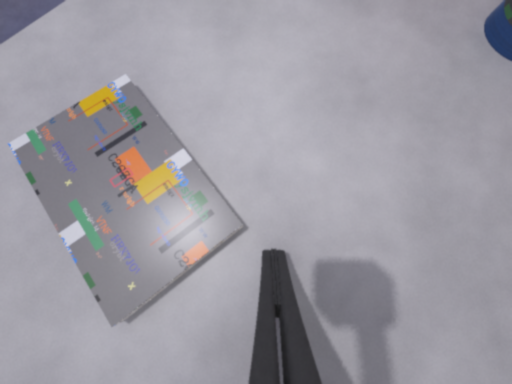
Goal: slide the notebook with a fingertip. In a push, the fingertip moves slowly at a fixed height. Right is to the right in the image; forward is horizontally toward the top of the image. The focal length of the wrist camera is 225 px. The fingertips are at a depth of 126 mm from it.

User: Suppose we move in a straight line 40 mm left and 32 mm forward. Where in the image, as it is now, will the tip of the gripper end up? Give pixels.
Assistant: (205, 199)

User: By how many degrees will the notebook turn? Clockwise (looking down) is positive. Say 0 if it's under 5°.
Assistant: -7
